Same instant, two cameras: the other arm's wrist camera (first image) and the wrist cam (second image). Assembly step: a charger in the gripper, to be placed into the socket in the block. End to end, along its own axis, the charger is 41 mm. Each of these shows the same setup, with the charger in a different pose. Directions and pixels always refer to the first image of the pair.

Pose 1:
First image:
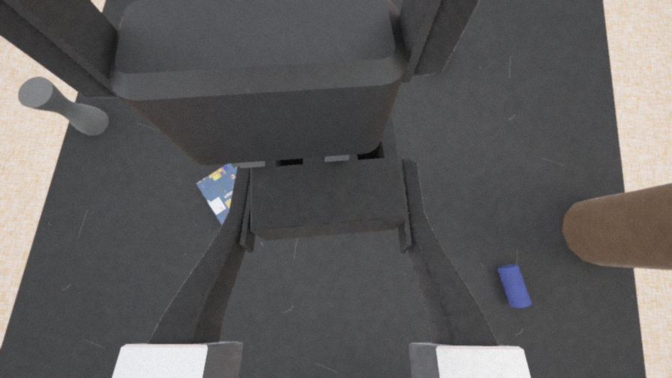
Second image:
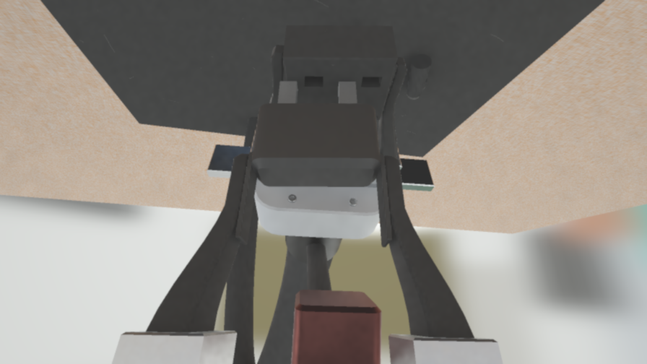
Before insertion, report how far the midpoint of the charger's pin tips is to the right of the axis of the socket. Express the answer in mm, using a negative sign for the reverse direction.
-9.4
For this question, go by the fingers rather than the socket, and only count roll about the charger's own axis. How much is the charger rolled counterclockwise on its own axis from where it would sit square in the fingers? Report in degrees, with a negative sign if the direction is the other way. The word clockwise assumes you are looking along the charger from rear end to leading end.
0.0
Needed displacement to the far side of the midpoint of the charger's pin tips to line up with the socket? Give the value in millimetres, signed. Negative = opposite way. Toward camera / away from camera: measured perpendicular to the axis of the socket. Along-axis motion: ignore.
0.0

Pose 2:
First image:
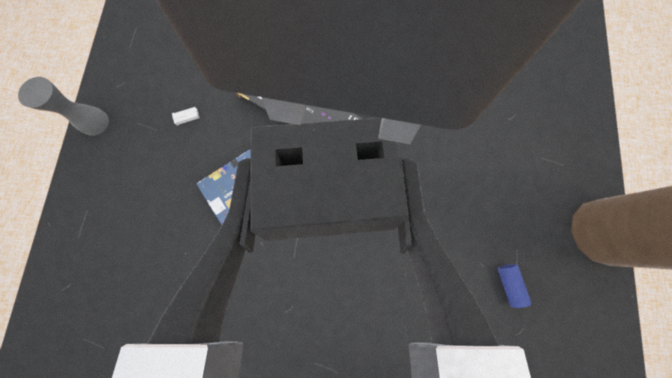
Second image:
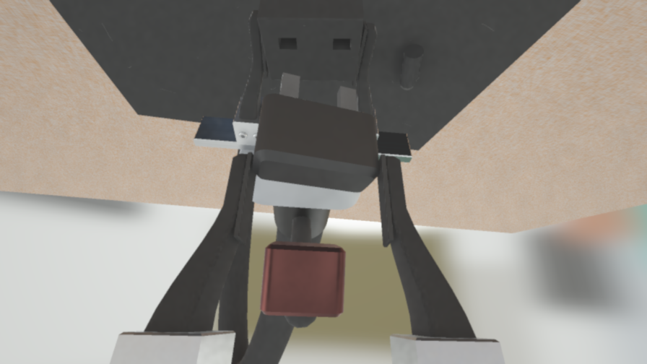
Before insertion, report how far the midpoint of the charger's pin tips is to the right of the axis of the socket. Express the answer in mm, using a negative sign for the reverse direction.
2.5
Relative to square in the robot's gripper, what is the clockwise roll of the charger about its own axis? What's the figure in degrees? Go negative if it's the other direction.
15.9
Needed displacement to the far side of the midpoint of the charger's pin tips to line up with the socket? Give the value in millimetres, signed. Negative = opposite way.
2.6

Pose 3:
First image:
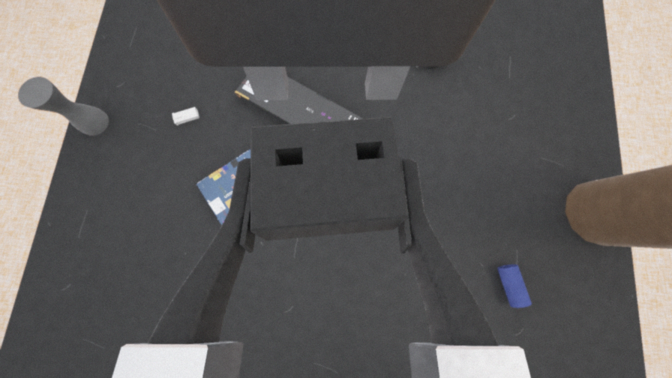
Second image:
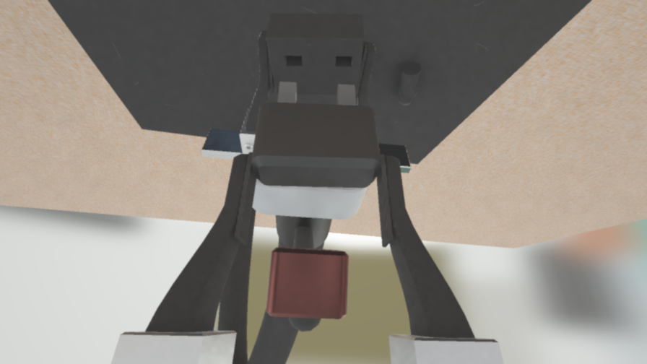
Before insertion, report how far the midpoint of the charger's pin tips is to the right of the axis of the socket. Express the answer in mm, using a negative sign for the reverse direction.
-0.3
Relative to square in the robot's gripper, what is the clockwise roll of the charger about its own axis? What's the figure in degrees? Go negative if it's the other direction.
3.3
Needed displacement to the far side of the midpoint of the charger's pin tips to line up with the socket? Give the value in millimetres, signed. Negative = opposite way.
-4.0

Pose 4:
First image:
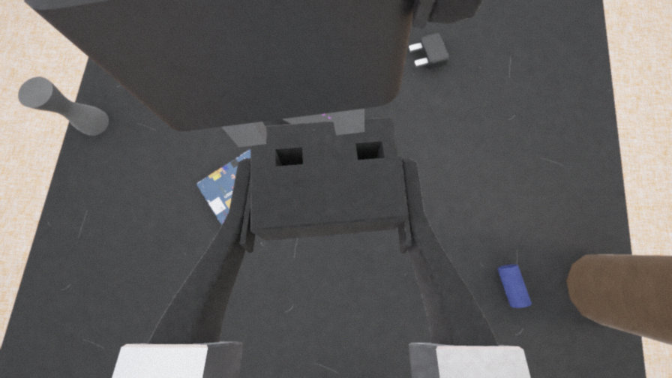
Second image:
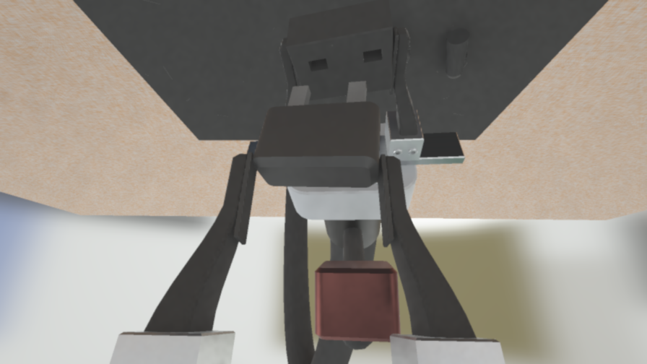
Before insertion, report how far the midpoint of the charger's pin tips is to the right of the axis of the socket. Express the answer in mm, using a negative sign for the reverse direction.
-6.4
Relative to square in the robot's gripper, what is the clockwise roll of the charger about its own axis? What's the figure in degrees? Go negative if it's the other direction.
-11.7
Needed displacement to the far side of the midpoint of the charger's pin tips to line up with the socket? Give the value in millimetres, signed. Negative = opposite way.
0.2

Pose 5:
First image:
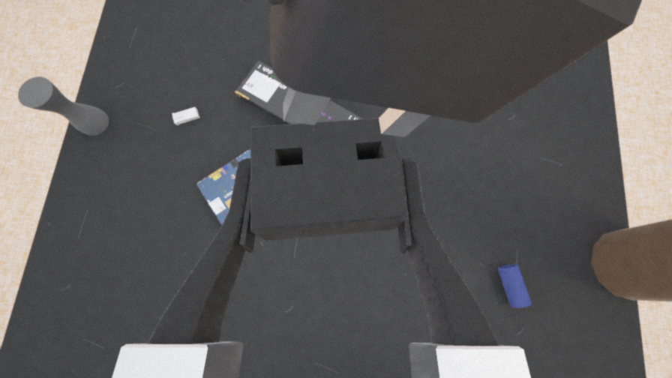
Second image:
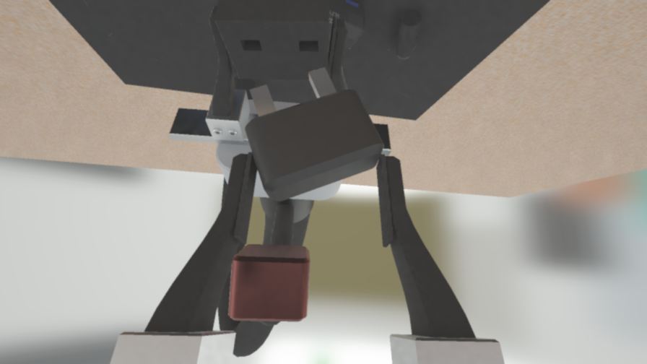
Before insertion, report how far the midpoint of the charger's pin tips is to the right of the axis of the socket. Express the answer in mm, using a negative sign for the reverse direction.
4.0
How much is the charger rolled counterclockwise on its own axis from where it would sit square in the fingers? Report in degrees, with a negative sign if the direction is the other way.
0.1
